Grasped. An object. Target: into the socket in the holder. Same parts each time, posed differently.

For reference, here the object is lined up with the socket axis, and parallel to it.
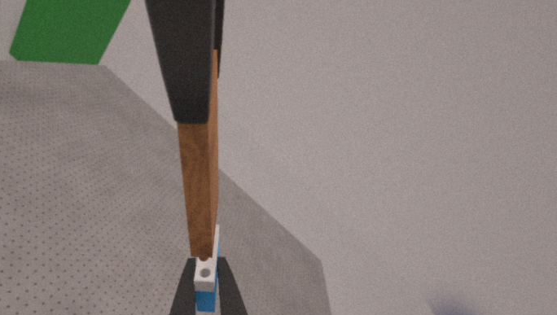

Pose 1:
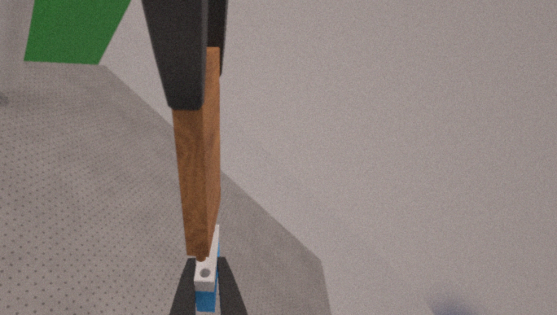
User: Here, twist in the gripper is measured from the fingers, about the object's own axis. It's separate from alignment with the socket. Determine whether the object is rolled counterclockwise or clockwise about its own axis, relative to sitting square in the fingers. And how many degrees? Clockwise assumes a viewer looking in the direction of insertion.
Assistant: 0°

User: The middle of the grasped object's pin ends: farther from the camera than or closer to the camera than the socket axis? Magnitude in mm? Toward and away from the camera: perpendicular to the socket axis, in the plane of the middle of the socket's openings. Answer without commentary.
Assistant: closer, 2.6 mm

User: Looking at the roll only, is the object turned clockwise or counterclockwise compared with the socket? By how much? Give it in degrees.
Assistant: clockwise, 3°

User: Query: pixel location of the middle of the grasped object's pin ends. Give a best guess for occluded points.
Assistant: (206,236)

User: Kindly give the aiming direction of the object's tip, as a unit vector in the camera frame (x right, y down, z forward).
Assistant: [0.02, 0.84, 0.54]

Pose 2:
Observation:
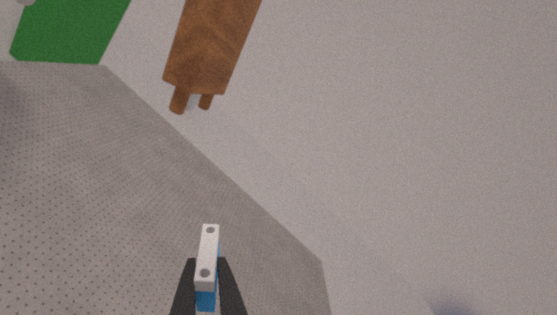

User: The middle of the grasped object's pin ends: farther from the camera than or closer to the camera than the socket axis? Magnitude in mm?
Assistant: closer, 4.6 mm

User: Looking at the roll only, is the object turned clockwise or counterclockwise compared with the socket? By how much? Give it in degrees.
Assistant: clockwise, 12°

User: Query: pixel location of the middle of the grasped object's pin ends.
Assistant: (190,110)

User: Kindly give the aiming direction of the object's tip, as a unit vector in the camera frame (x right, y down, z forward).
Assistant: [-0.38, 0.84, 0.38]

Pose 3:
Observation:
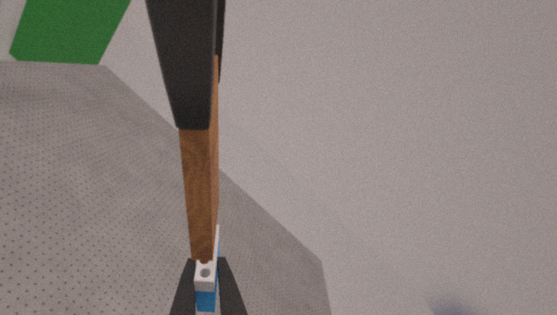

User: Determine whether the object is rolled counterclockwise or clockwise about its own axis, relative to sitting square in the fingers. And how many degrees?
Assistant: 0°

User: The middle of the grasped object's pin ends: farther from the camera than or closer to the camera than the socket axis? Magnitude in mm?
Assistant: closer, 0.1 mm

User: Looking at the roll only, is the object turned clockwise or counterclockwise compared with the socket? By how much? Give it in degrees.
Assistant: 0°

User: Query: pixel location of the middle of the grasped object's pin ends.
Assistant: (207,238)

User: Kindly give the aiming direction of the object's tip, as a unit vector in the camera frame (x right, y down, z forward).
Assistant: [0.01, 0.80, 0.60]

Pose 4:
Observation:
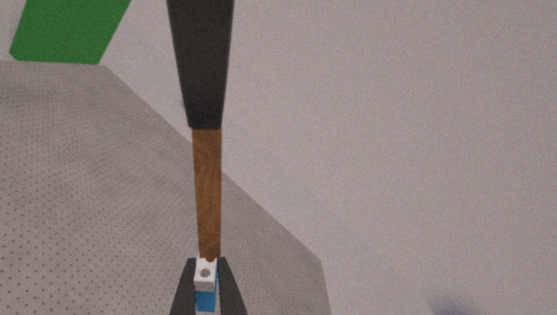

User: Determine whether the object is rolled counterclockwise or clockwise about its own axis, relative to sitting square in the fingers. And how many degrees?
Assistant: counterclockwise, 2°

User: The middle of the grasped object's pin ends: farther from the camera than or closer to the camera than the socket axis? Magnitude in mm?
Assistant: farther, 1.1 mm

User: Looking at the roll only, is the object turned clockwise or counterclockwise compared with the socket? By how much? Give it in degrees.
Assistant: counterclockwise, 4°

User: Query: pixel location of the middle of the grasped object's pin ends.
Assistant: (210,236)

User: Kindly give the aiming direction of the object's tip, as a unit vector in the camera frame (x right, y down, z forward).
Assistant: [0.00, 0.80, 0.60]

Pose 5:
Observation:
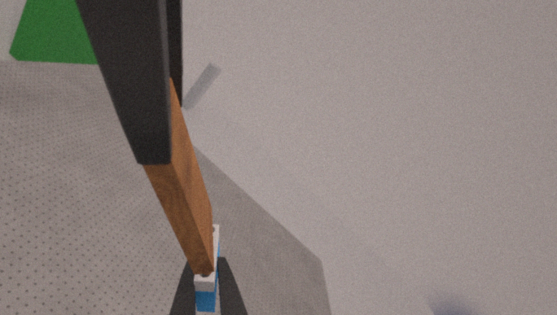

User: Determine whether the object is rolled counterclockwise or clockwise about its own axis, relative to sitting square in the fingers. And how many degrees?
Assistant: 0°

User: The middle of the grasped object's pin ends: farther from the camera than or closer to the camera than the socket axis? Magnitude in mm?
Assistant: 0.0 mm

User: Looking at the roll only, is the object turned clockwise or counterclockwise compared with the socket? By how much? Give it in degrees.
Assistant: counterclockwise, 6°

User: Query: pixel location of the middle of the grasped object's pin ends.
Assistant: (207,247)

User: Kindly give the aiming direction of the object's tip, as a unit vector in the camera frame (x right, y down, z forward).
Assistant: [0.21, 0.74, 0.63]

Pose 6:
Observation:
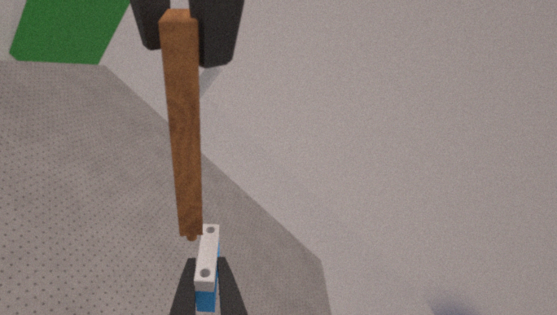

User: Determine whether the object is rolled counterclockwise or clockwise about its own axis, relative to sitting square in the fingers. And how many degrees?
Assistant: clockwise, 30°

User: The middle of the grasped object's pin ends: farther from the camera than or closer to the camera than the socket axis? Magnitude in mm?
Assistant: farther, 0.7 mm

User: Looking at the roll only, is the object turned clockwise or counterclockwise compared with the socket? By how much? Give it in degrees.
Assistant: counterclockwise, 9°

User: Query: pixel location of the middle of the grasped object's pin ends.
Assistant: (191,215)

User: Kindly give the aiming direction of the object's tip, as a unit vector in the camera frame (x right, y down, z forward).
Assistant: [-0.01, 0.80, 0.60]

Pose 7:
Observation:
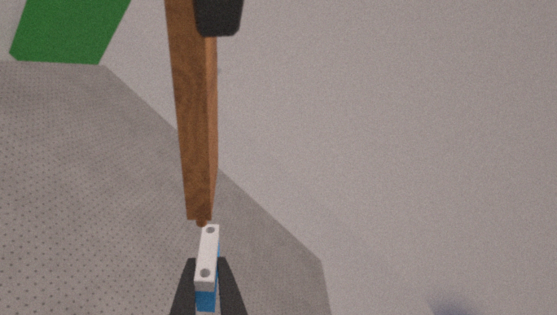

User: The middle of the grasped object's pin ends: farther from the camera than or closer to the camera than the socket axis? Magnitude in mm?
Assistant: 0.0 mm

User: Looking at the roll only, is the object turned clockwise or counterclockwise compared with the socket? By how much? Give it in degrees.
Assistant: 0°

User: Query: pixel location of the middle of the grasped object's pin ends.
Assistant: (205,202)

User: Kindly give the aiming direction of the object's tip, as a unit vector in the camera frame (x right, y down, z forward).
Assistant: [0.01, 0.80, 0.60]
